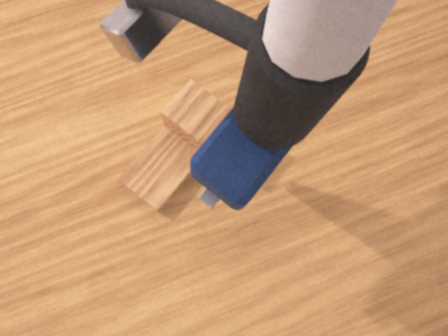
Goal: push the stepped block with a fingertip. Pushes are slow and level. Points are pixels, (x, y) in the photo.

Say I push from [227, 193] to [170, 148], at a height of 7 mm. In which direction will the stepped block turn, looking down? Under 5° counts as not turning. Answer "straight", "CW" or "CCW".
CW
